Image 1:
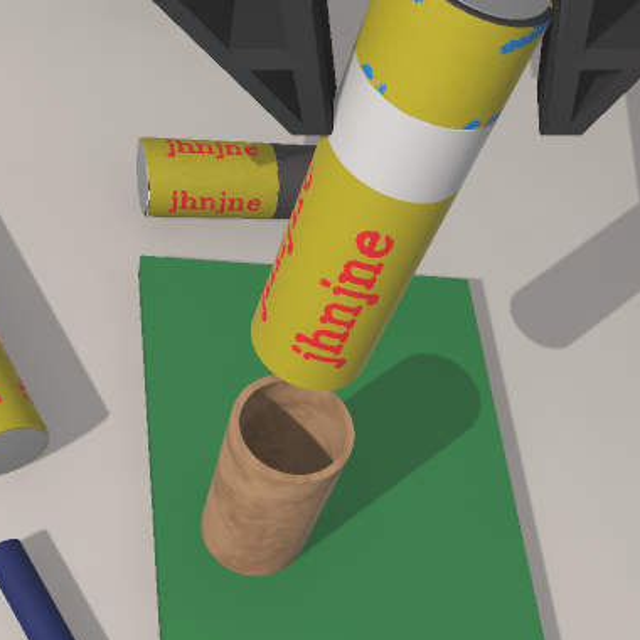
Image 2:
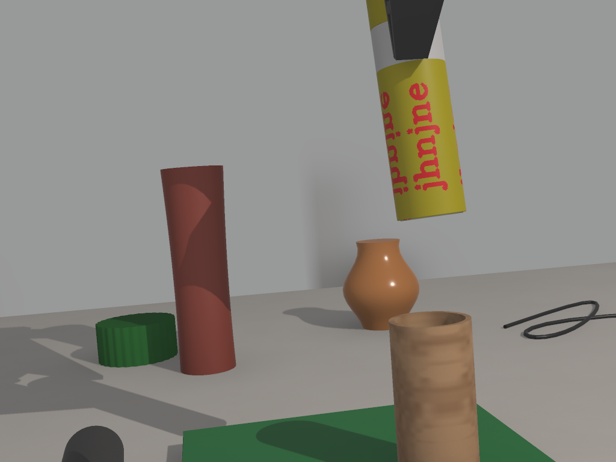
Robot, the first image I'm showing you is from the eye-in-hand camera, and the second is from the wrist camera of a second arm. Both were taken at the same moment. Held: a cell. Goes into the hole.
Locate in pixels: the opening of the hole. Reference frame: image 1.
[293, 426]
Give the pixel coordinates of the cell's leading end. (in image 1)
[309, 343]
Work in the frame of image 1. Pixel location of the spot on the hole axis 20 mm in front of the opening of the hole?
[317, 365]
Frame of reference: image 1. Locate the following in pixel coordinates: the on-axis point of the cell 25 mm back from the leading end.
[360, 230]
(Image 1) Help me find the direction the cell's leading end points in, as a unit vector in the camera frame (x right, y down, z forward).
[-0.37, 0.48, 0.80]
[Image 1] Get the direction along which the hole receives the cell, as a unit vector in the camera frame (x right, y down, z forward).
[-0.31, 0.43, 0.85]
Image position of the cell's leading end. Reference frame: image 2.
[431, 217]
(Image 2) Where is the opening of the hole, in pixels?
[429, 318]
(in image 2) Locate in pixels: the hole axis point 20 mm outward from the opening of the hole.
[425, 245]
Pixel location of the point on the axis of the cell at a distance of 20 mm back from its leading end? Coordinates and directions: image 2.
[421, 142]
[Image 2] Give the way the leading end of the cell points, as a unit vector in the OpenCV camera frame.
[0.14, 0.99, 0.00]
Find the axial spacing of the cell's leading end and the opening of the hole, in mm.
28
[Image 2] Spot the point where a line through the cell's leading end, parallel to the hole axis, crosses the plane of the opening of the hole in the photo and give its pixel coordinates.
[437, 320]
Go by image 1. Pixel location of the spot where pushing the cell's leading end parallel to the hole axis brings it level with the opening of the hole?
[276, 432]
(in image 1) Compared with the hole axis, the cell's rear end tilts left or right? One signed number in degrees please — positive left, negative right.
-3
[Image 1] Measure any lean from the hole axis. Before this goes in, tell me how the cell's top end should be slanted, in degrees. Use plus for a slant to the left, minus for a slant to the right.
+3°
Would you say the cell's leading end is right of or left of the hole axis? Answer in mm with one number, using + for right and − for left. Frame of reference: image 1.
-3
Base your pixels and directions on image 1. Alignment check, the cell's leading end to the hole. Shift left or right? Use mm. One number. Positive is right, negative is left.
3
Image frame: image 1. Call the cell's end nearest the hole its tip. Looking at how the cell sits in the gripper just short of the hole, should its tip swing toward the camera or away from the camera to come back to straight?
Its tip should swing 5° away from the camera.
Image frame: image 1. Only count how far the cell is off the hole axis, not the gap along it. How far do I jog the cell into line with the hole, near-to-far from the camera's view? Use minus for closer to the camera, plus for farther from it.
+2 mm
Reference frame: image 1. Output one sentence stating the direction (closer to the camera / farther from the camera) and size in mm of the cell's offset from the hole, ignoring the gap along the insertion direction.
The cell is 2 mm closer to the camera.
